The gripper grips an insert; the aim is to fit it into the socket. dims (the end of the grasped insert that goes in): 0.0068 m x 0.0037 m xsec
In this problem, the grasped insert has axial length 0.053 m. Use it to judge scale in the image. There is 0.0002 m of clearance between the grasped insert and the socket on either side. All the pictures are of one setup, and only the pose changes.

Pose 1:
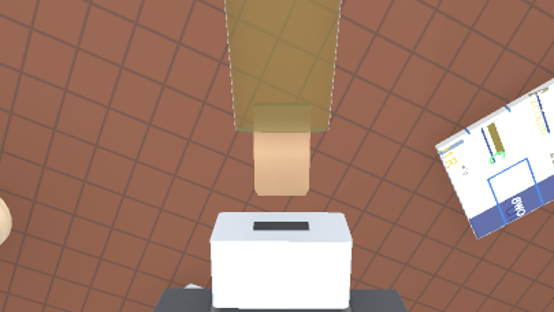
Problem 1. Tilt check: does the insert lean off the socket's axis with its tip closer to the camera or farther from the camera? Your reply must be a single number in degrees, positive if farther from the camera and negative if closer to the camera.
0.0
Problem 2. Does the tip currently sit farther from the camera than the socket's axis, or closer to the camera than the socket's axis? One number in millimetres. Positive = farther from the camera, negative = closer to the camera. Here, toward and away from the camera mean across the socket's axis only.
-0.2

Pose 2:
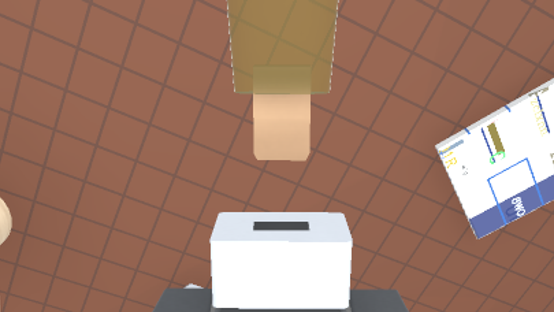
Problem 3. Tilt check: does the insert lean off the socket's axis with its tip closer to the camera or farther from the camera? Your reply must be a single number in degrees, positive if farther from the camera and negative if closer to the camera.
0.0
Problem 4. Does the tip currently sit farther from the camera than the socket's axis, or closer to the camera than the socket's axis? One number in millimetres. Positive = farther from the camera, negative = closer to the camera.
0.0
